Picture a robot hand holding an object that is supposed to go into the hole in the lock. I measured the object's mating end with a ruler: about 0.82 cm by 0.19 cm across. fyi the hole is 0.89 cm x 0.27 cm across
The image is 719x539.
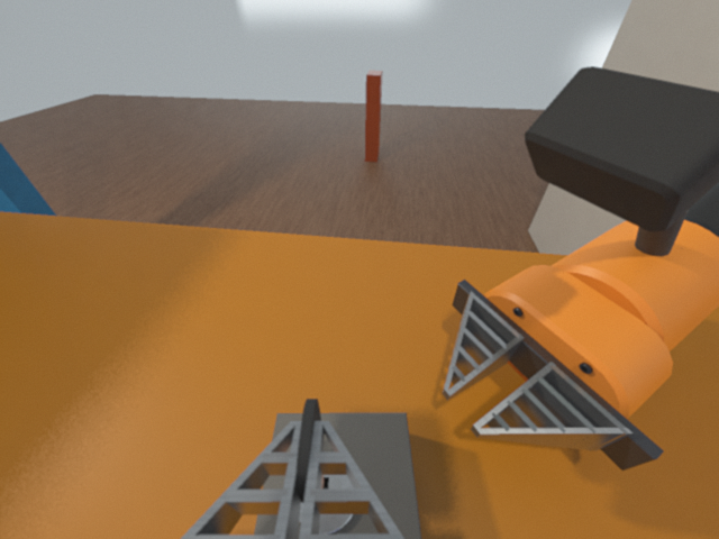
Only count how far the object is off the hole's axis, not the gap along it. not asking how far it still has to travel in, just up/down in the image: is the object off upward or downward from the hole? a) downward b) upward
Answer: a
